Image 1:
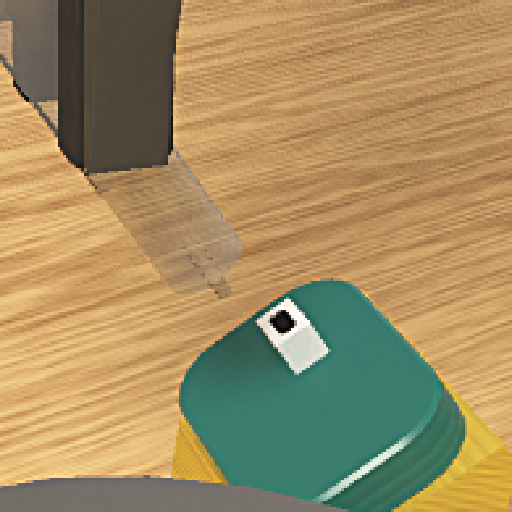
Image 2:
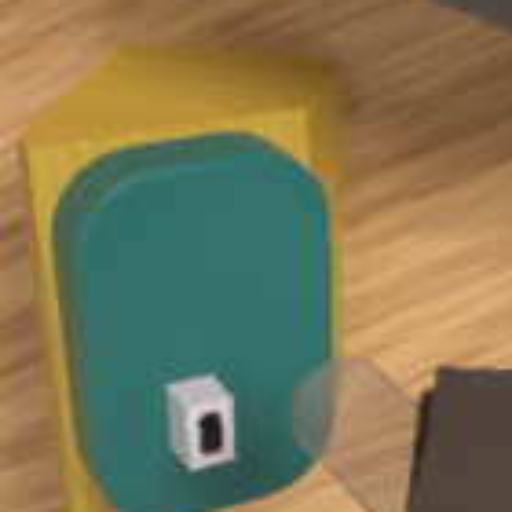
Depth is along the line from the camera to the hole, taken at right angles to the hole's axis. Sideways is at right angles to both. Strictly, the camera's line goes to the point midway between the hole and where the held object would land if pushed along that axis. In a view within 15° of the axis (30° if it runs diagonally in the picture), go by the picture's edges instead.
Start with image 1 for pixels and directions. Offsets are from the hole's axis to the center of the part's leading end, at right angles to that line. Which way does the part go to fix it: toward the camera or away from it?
Away from the camera, 16.1 mm.
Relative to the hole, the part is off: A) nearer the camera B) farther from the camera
A
